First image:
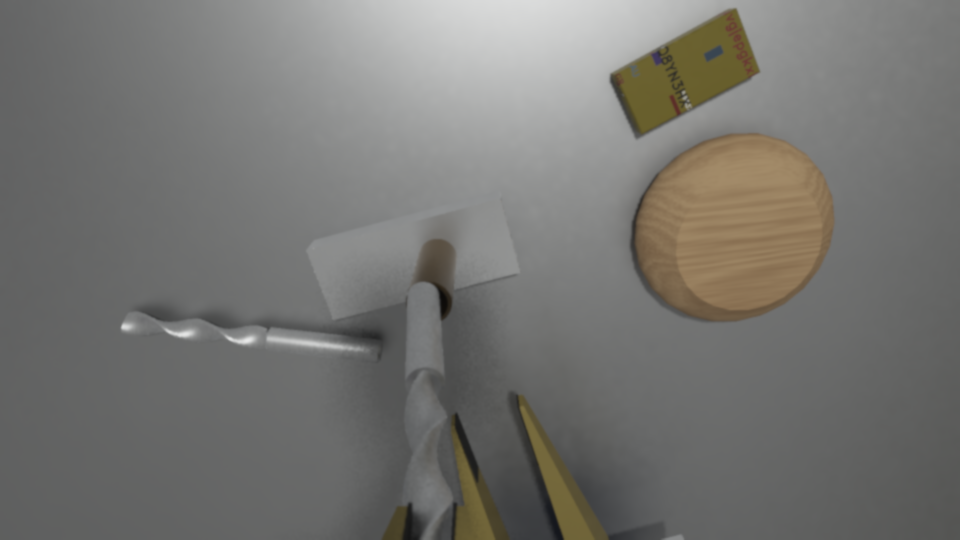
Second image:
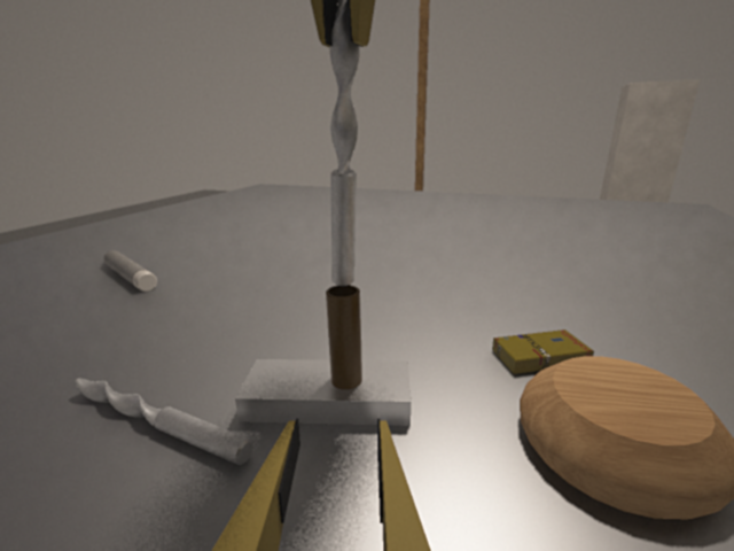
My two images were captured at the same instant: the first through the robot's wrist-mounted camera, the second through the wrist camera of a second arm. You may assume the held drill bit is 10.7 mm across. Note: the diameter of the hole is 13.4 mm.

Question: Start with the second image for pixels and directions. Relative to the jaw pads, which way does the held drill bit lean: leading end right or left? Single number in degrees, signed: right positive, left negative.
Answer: -5

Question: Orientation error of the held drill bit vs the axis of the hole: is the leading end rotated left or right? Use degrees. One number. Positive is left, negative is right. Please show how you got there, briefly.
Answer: Leading end at [342, 281]
50 mm back along its center line: [343, 175]
If it were straight, that would be at [338, 172]
The difference has a component of 5.3 px right
At about 2.4 px/mm, that's 5.3 / 2.4 = 2.2 mm
Its back end leans asin(2.2 / 50) = 3° that way, so its leading end points left
Final answer: 3

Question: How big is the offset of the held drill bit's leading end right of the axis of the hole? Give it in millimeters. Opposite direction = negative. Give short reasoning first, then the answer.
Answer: Leading end at [342, 281], hole at [342, 290]
Gap along the axis ≈ 2.6 mm
Pushed straight in, it lands at [343, 286]
Its miss has a component of 0.5 px right
Scale that way ≈ 2.14 px/mm
Offset = 0.5 / 2.14 = 0.2 mm
Final answer: 0.2

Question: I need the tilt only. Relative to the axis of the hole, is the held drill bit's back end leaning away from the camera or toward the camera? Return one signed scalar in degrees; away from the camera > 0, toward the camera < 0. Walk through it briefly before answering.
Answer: If it were straight, the held drill bit would be seen about 68° from end-on
It's seen about 60° from end-on
Its back end leans 68 - 60 = 8° toward the camera, so its leading end points away from the camera
Final answer: -8

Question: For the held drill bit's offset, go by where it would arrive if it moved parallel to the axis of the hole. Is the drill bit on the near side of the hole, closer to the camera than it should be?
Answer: No

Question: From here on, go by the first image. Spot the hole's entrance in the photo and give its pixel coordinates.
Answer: [428, 303]

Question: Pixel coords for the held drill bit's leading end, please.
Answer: [423, 294]

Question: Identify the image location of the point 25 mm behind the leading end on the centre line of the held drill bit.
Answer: [424, 333]

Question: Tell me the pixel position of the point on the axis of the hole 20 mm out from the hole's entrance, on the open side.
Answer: [424, 328]

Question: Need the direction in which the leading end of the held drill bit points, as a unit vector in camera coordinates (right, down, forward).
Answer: [-0.09, -0.44, 0.89]

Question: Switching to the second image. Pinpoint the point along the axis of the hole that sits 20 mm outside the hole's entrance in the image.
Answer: [341, 249]

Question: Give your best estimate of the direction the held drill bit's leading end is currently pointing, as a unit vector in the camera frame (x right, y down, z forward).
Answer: [-0.04, 0.88, 0.48]

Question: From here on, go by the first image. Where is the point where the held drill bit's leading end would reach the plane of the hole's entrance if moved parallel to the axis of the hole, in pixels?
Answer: [423, 291]

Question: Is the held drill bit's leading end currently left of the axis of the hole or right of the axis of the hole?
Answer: left

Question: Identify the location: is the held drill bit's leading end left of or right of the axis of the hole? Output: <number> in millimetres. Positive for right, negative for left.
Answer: -2.5
